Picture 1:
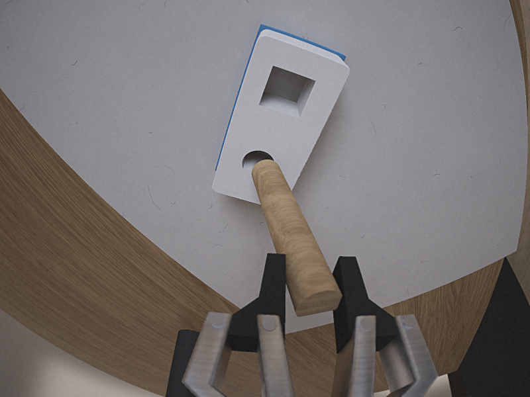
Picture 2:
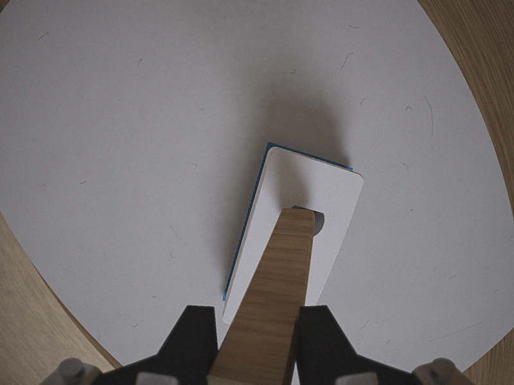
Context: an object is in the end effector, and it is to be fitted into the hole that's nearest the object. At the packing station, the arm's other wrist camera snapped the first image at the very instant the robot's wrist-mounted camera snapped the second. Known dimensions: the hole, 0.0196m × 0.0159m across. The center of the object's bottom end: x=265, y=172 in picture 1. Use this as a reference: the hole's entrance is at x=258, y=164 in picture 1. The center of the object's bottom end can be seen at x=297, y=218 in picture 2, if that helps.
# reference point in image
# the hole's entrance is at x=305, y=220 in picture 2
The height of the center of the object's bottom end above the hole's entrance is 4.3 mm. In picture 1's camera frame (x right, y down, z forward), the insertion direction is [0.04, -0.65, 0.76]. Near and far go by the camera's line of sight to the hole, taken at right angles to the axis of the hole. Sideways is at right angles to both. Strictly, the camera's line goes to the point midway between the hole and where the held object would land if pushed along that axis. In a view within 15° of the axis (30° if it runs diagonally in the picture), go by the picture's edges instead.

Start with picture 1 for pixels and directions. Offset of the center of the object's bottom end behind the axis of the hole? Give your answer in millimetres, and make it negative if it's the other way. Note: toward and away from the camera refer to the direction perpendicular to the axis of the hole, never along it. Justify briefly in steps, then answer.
Picture 1: tip at x=265, y=172, hole at x=258, y=164
Picture 2: tip at x=297, y=218, hole at x=305, y=220
Let g be the gap along the axis, d the offset away from picture 1's camera, and s the offset to the right in picture 1
s ≈ 4.9 mm
In picture 1 it looks 4.2 mm out along the axis: 0.56 g + 0.83 d - 0.02 s = 4.2
In picture 2 it looks -2.8 mm out along the axis: 0.34 g - 0.79 d - 0.51 s = -2.8
Solving: g = 4.3 mm, d = 2.2 mm
So: 2.2
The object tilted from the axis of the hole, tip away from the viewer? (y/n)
Yes
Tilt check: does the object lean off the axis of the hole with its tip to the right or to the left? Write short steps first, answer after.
Tip at x=265, y=172
50 mm back along its center line: x=287, y=226
If it were straight, that would be at x=261, y=236
The difference has a component of 25.2 px to the right
At about 2.22 px/mm, that's 25.2 / 2.22 = 11.4 mm
Its rear end leans asin(11.4 / 50) = 13° that way, so its tip points to the left
So: Left
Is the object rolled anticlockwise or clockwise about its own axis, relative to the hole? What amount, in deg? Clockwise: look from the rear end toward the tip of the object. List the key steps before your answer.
Across its tip, its midline runs from x=251, y=173 to x=280, y=171
Matched to the hole, that would run from x=252, y=169 to x=279, y=175
So it's rolled about 16° anticlockwise
So: 16 deg anticlockwise
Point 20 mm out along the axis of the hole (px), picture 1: x=256, y=185
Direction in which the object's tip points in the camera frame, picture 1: [-0.19, -0.56, 0.81]
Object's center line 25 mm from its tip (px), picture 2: x=291, y=242
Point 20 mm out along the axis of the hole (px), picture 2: x=313, y=234
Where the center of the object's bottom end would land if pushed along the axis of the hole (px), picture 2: x=296, y=216
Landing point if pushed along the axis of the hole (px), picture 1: x=266, y=168
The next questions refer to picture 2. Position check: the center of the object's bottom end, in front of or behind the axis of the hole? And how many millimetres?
4.5 mm in front
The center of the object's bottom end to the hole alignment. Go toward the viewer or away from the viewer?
Away
